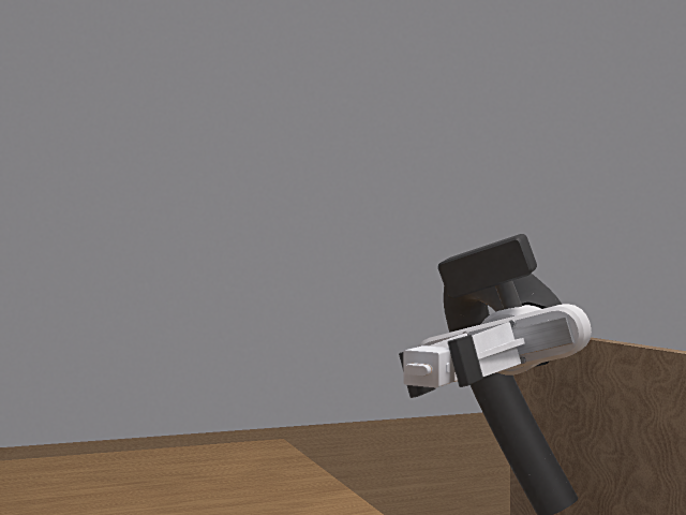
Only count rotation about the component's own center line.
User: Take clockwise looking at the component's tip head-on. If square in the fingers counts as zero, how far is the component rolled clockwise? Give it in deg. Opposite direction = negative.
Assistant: 16.1

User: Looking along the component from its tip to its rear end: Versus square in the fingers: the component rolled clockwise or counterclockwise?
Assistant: clockwise
